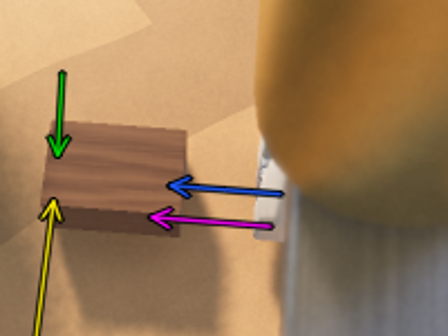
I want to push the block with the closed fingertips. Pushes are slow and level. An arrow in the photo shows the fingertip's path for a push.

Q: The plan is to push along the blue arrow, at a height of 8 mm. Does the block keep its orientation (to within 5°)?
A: Yes
